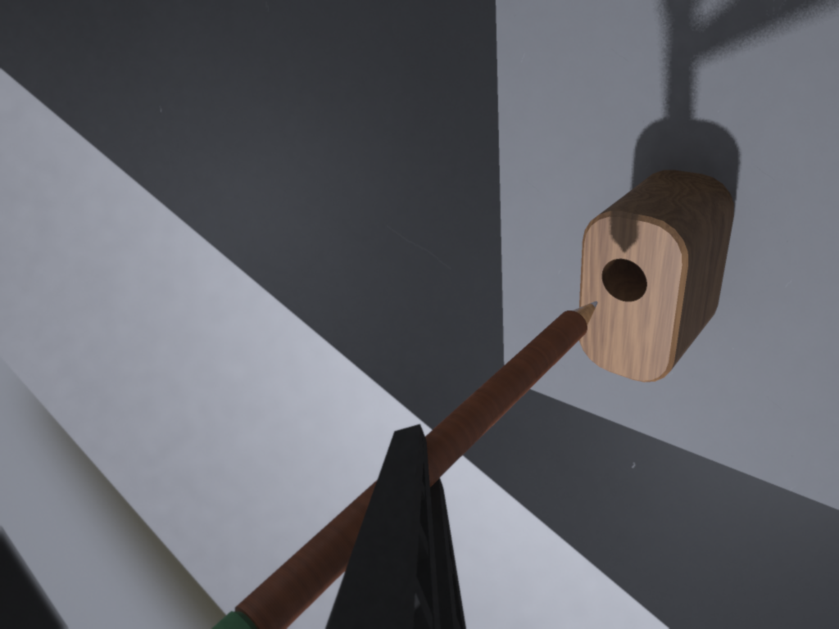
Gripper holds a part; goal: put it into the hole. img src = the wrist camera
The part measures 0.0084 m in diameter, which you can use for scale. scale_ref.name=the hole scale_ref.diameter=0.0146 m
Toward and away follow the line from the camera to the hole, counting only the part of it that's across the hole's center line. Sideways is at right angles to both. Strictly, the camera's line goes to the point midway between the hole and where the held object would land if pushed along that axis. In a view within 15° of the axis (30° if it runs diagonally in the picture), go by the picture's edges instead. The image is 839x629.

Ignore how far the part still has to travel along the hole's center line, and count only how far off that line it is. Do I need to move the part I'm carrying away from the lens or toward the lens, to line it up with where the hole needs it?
I need to move it away from the lens.
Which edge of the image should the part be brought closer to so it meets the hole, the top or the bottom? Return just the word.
bottom
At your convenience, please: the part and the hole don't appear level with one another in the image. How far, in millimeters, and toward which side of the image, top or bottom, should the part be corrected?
Toward the bottom, 1 mm
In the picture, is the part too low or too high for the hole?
It's too high in the picture.
